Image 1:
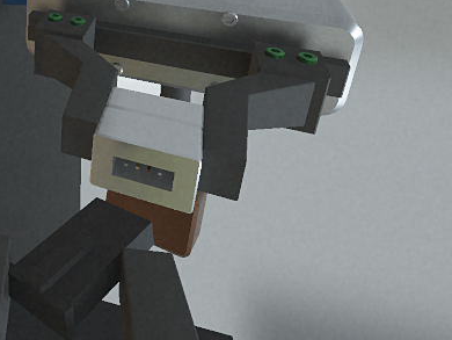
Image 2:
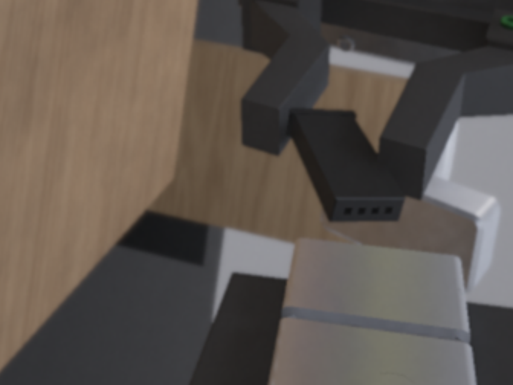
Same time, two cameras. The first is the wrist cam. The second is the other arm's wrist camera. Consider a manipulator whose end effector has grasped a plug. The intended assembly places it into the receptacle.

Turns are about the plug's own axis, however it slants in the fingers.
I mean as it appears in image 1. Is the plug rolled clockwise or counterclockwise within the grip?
counterclockwise
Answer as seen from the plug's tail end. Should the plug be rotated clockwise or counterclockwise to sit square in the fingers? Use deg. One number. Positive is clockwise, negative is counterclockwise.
10.2
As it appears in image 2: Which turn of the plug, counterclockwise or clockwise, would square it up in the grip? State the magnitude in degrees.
counterclockwise, 10.2°
